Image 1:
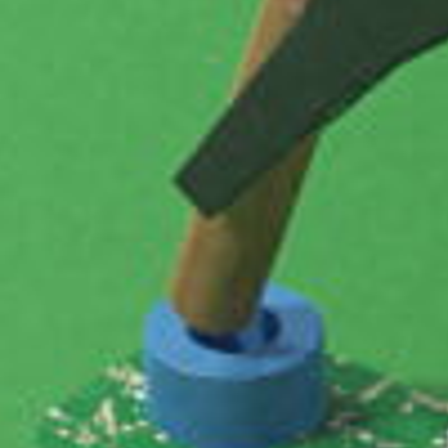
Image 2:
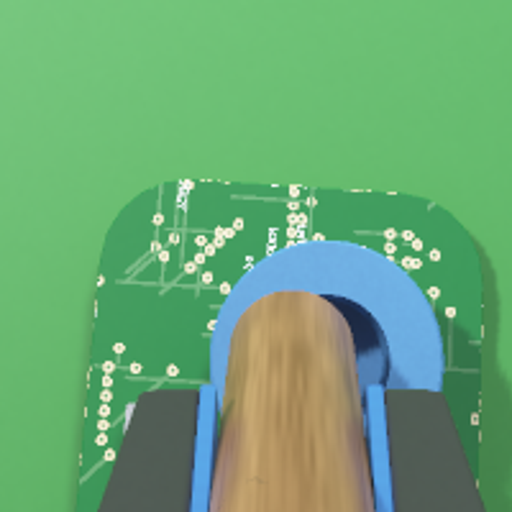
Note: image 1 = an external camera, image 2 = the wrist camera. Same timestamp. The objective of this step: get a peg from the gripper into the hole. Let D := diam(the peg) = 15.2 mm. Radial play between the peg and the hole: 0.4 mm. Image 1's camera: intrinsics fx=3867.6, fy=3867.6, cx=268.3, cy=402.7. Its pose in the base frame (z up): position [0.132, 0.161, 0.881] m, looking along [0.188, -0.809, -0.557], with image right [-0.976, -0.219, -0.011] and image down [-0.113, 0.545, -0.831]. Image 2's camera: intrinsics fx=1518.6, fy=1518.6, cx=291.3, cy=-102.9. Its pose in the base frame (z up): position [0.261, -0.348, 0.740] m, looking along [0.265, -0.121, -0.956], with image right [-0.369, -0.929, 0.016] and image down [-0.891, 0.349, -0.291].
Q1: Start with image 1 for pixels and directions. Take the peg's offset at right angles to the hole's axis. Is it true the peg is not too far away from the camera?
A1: Yes

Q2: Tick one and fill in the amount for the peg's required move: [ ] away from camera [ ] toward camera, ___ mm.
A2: Away from camera, 3.1 mm

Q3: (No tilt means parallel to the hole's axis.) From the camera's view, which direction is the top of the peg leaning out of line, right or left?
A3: Right

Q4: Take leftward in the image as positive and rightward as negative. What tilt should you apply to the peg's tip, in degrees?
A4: -15°

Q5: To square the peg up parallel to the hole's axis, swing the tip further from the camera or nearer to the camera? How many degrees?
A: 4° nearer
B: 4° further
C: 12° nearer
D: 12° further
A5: C

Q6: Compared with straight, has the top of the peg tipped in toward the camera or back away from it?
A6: It has tipped 12 degrees in toward the camera.

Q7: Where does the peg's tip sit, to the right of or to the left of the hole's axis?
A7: Left

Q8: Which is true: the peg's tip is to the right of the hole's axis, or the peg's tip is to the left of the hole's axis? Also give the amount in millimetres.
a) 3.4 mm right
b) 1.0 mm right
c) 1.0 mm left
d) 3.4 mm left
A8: d
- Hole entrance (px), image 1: (233, 327)
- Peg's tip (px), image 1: (212, 300)
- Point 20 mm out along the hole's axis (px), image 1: (231, 222)
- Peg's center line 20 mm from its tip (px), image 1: (242, 212)
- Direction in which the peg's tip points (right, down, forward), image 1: [-0.25, 0.68, 0.69]
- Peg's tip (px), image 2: (291, 351)
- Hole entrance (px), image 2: (326, 360)
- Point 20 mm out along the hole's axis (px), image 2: (333, 360)
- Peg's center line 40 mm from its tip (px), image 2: (291, 493)
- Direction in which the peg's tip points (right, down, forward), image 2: [0.00, -0.04, 1.00]
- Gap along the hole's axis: 7.2 mm
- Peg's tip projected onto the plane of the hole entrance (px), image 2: (290, 352)
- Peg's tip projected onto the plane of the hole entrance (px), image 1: (213, 337)
